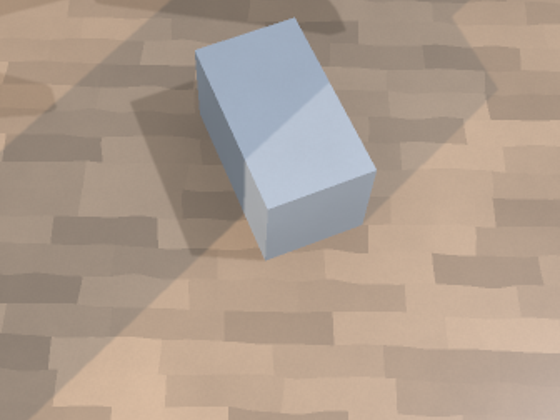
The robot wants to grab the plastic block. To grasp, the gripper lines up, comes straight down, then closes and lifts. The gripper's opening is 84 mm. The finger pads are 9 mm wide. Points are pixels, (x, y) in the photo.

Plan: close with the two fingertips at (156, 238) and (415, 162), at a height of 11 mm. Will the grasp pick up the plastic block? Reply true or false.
true
